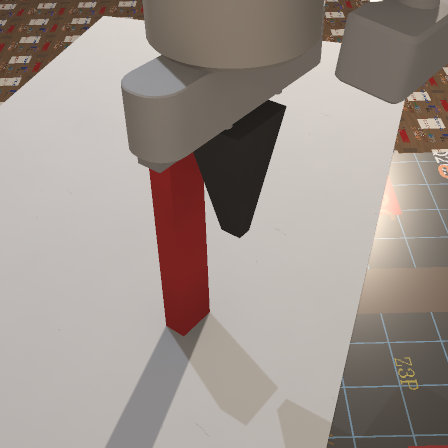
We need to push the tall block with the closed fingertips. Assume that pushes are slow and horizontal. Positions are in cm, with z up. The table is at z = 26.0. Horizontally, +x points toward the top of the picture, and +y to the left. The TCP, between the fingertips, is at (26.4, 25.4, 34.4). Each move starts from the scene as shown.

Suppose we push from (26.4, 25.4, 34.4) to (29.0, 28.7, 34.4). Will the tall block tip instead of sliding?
Yes.

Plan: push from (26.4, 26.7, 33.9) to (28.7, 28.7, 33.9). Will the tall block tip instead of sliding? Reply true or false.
true
